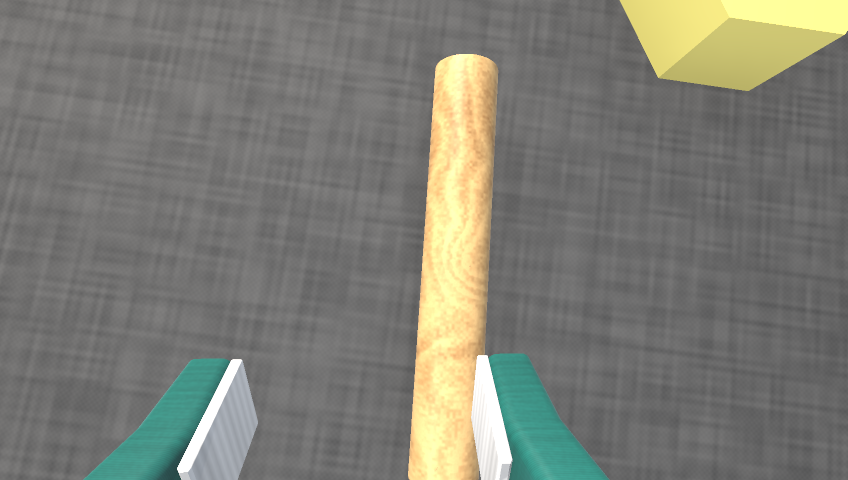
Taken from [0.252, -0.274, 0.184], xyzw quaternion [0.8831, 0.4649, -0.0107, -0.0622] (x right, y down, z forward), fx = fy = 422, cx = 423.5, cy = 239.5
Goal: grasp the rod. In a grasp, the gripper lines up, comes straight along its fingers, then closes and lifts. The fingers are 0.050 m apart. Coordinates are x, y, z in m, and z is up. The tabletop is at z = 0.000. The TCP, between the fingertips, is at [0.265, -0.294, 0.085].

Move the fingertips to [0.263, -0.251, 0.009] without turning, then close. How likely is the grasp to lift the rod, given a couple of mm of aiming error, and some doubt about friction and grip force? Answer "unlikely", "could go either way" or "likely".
likely

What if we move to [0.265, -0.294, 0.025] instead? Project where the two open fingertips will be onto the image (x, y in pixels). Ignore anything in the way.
[311, 352] and [448, 350]

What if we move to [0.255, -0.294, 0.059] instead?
[265, 340] and [439, 337]

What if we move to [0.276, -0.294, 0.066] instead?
[299, 408] and [485, 404]
